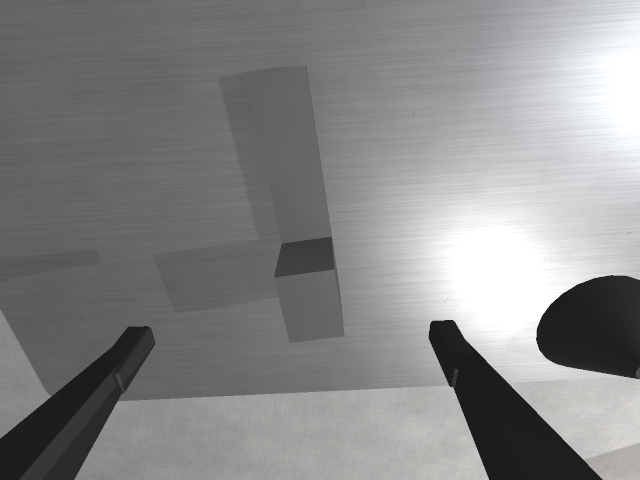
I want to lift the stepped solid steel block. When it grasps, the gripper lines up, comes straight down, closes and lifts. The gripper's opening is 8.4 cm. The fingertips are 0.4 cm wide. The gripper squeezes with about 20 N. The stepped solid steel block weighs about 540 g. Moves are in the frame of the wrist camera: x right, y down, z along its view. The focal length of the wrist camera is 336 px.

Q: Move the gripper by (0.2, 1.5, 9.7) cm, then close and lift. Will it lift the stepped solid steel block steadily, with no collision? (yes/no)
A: no
